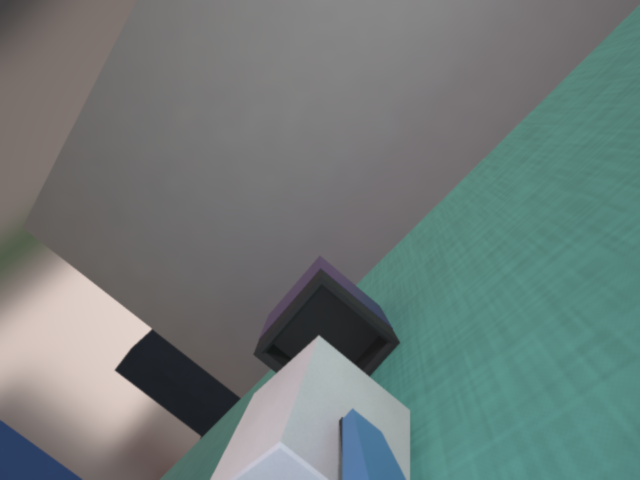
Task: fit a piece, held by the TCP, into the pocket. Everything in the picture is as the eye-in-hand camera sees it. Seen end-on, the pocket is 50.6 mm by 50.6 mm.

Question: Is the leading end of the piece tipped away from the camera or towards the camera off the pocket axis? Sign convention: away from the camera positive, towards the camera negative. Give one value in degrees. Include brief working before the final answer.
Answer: Leading end at (328, 399)
30 mm back along its center line: (310, 465)
If it were straight, that would be at (330, 448)
The difference has a component of 19.6 px away from the camera
At about 2.56 px/mm, that's 19.6 / 2.56 = 7.7 mm
Its back end leans asin(7.7 / 30) = 15° that way, so its leading end points towards the camera
Answer: -15
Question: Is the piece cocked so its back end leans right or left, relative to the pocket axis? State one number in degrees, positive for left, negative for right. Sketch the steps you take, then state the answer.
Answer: Leading end at (328, 399)
30 mm back along its center line: (310, 465)
If it were straight, that would be at (330, 448)
The difference has a component of 21.1 px left
At about 2.76 px/mm, that's 21.1 / 2.76 = 7.6 mm
Its back end leans asin(7.6 / 30) = 15° that way, so its leading end points right
Answer: +15
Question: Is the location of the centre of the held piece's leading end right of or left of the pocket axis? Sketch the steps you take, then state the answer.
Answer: Leading end at (328, 399), pocket at (326, 348)
Gap along the axis ≈ 48.1 mm
Pushed straight in, it lands at (325, 351)
Its miss has a component of 1.8 px left
Scale that way ≈ 1.73 px/mm
Offset = 1.8 / 1.73 = 1.0 mm
Answer: left
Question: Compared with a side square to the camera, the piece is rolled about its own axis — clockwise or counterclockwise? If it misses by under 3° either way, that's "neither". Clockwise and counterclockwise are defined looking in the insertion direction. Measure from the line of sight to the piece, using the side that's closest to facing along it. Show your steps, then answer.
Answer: Across its leading end, its midline runs from (286, 366) to (368, 432)
Square to the camera, that would run from (277, 383) to (381, 417)
So it's rolled about 28° clockwise
Answer: clockwise
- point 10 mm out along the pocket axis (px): (327, 356)
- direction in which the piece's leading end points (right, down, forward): [0.22, -0.37, 0.90]
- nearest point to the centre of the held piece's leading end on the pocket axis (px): (330, 396)
